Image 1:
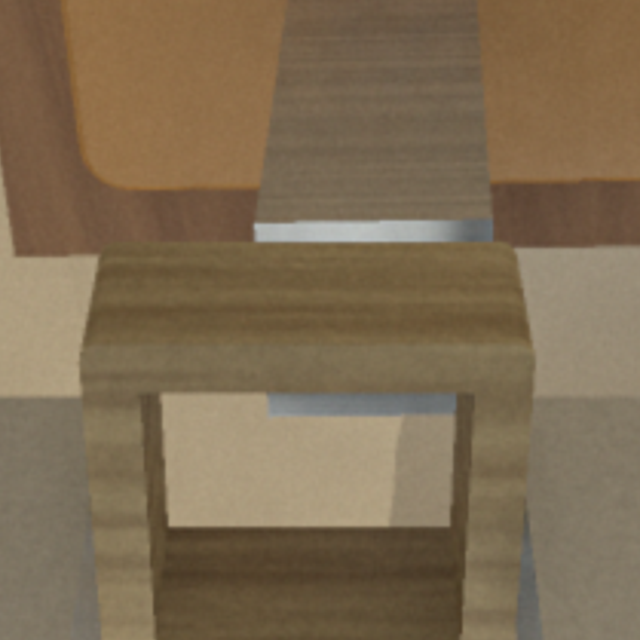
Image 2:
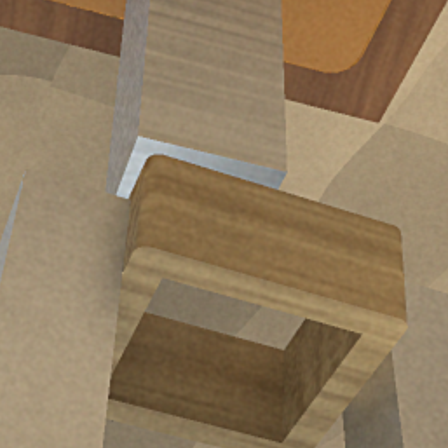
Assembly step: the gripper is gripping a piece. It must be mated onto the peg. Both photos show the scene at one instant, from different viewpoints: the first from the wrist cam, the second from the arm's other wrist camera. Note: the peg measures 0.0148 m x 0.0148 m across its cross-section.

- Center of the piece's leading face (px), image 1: (308,411)
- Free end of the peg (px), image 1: (376,321)
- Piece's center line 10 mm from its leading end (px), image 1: (307,513)
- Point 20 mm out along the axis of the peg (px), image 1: (370,515)
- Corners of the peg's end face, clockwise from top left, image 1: (254,223), (492,219), (491,414), (268,417)
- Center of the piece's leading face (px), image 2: (232,272)
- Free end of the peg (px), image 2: (191,205)
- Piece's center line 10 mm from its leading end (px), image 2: (227,357)
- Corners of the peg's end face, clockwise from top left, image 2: (138,136), (287,172), (238,267), (100,237)
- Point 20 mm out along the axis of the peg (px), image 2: (184,371)
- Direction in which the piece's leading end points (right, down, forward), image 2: [0.04, -0.71, 0.71]
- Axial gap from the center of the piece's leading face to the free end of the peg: 8 mm
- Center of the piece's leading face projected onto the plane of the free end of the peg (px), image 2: (233,207)
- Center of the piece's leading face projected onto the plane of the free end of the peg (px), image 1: (314,336)

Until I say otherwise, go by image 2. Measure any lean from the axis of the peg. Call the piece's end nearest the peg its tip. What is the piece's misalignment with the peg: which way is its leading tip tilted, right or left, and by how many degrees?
Right, 2 degrees

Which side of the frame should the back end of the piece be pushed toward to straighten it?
Right

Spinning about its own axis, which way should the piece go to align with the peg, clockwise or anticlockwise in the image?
It should go anticlockwise.

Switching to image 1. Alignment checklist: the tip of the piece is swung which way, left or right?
left

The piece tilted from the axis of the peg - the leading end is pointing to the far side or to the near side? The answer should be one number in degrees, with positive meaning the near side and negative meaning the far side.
0

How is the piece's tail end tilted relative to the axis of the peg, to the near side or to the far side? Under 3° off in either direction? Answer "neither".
neither
